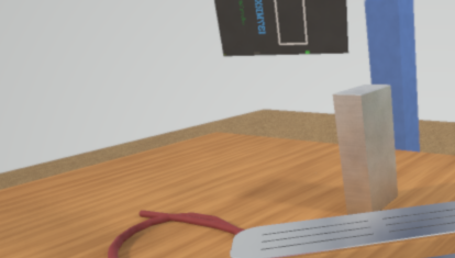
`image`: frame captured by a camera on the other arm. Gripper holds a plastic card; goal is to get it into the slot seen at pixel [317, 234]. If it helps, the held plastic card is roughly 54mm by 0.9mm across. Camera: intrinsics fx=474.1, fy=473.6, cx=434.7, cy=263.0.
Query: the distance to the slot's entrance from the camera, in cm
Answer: 24.8 cm
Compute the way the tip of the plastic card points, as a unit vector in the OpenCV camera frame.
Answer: [-0.06, 0.85, 0.52]
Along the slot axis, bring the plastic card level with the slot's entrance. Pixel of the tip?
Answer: [317, 230]
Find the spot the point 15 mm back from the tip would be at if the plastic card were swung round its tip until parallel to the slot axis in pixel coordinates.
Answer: [283, 15]
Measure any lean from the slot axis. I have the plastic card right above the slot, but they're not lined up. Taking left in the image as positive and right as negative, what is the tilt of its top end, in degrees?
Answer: -3°
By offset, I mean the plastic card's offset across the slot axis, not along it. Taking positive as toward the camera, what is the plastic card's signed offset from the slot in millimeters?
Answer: -5 mm
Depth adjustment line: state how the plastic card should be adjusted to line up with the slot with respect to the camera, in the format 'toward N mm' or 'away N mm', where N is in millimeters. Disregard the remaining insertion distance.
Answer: toward 5 mm
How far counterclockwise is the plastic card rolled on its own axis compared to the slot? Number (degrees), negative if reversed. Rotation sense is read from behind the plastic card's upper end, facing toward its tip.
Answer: 14
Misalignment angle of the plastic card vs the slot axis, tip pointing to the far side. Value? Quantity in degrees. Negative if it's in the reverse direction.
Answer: 5
